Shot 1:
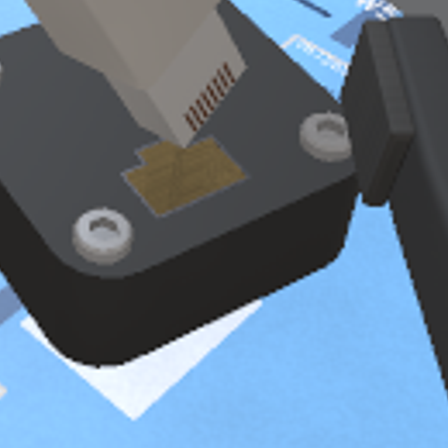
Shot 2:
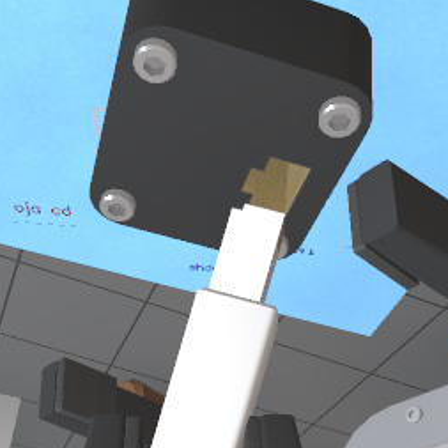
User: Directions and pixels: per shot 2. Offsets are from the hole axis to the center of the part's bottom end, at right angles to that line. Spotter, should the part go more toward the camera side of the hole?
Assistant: No

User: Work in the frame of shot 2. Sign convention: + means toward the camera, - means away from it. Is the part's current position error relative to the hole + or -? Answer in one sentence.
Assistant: The error is +.

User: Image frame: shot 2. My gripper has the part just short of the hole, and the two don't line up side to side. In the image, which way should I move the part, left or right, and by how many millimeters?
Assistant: Right, 1.8 mm

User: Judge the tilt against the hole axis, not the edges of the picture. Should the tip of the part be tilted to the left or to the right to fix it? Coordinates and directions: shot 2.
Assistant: The tip should be tilted to the left.

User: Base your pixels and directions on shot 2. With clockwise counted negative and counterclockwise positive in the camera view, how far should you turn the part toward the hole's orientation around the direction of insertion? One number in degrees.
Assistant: -15.8°

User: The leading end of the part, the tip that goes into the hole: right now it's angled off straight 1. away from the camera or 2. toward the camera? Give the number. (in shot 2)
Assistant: 2

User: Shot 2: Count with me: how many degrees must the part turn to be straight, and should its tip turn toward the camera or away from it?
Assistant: 24.5 degrees, away from the camera.

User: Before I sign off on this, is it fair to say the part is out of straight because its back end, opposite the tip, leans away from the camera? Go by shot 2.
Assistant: Yes
